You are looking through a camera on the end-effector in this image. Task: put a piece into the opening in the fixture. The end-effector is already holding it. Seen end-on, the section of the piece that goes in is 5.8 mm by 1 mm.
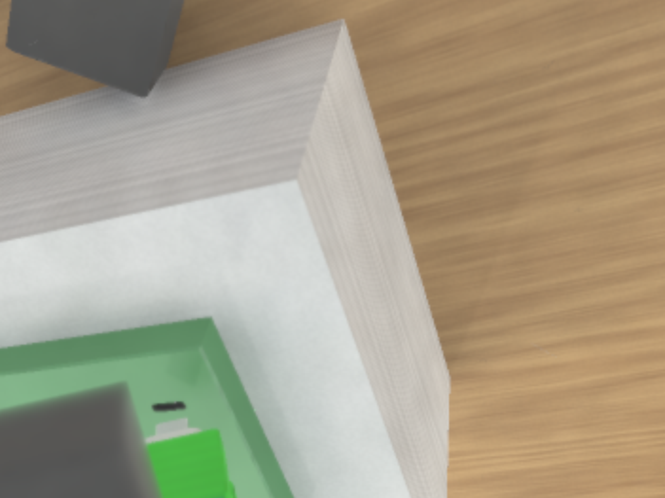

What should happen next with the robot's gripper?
Swing the piece's back end 13° left and 18° away from the camera, pivoting on its leading end. Turn it 7° counterclockwise, as seen from its back end. Move the piece 1.6 mm left and 1.1 mm away from the camera. Then slide it straight in.
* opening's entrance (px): (168, 406)
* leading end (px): (172, 423)
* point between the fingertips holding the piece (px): (182, 476)
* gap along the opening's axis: 4.3 mm
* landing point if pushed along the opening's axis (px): (178, 406)
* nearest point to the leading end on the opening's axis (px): (162, 423)
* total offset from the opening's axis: 1.9 mm
